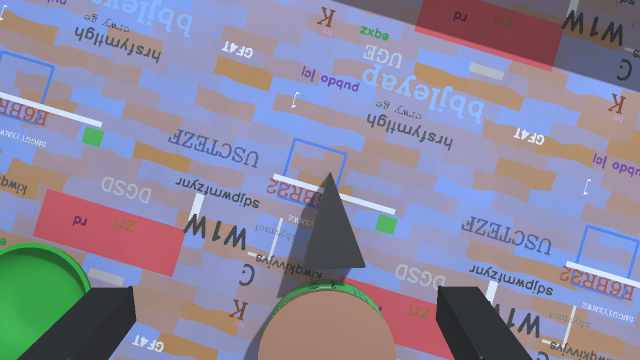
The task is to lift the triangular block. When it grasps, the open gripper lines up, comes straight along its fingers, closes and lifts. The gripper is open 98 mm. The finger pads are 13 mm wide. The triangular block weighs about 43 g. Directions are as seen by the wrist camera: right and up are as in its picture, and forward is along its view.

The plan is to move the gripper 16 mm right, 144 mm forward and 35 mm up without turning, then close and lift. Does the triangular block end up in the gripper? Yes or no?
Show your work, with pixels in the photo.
Open fingertips: (253, 187) and (402, 187)
Their height above the table: 17 mm
Way in: clear.
The fingers overlap it by 28 mm from their tips.
Width at the pads: 14 mm
Once gripped, the pads press on it about 20° from head-on.
Weight: about 43 g
Center of mass: (331, 232)
The pads can hold that.
Answer: Yes

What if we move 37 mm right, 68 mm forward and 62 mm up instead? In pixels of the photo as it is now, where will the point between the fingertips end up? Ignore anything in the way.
(373, 135)

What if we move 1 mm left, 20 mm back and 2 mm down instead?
(275, 331)

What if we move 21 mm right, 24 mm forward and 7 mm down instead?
(345, 304)

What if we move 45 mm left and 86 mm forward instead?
(212, 256)

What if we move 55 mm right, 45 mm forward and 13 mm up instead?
(422, 242)
